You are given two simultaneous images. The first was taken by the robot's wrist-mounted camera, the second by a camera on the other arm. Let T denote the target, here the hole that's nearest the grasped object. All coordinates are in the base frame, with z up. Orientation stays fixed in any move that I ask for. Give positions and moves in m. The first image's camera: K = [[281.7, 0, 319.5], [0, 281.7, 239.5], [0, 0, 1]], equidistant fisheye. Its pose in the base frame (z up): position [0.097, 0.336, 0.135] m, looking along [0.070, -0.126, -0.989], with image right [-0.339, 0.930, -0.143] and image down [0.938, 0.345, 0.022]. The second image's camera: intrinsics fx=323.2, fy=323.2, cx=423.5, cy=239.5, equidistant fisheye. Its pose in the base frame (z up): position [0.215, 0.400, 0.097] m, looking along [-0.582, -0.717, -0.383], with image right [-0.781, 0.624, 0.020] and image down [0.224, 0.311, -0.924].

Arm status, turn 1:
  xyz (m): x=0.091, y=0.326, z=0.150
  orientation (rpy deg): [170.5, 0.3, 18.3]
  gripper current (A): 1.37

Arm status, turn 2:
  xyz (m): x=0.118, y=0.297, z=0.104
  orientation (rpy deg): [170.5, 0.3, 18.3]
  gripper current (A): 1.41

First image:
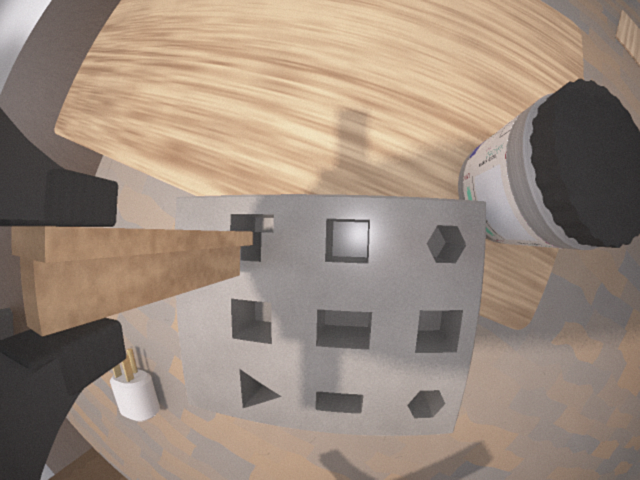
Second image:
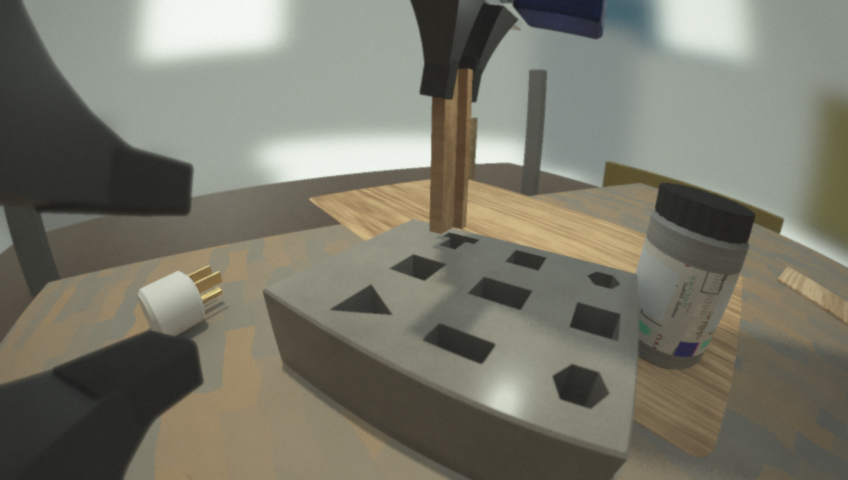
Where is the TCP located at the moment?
x=0.118, y=0.297, z=0.104
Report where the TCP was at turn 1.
x=0.091, y=0.326, z=0.150
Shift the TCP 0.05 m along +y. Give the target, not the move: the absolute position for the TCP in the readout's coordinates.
x=0.118, y=0.347, z=0.104
